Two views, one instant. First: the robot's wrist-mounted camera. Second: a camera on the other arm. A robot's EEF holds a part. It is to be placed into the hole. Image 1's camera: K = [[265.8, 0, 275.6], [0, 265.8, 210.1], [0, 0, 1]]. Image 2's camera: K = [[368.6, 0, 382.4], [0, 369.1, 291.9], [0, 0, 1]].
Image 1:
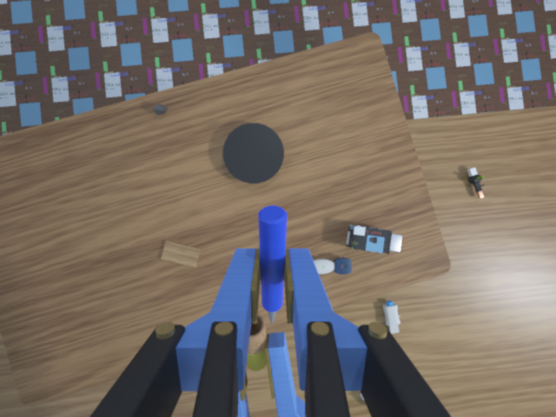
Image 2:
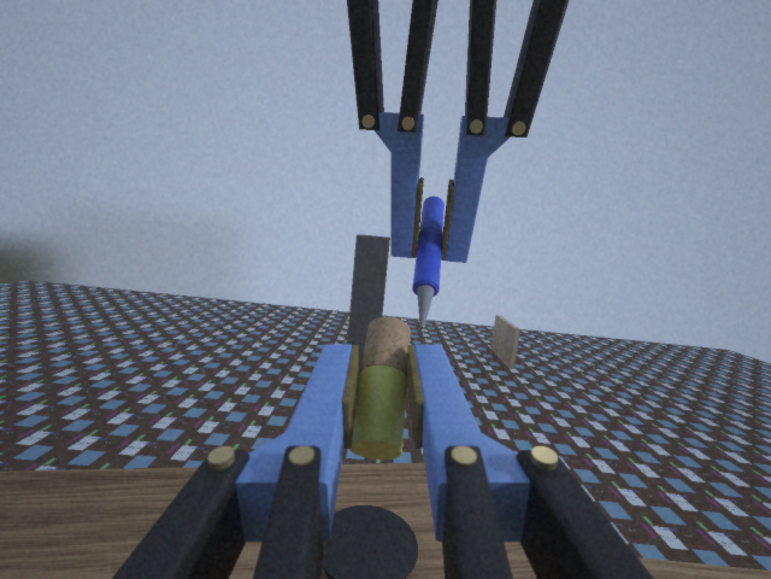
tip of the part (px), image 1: (272, 322)
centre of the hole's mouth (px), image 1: (250, 324)
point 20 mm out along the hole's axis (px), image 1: (247, 304)
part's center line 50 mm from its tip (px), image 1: (272, 263)
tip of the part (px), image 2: (422, 328)
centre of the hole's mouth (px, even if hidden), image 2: (389, 329)
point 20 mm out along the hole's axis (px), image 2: (393, 289)
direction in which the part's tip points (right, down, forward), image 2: [-0.15, 0.74, -0.66]
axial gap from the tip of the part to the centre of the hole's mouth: 0.2 cm
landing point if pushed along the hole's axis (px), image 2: (421, 331)
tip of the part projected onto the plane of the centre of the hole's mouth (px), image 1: (272, 323)
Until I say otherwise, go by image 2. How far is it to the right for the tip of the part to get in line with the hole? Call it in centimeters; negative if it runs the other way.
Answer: -1.2
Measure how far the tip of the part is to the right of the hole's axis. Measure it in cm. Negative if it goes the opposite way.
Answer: 1.2
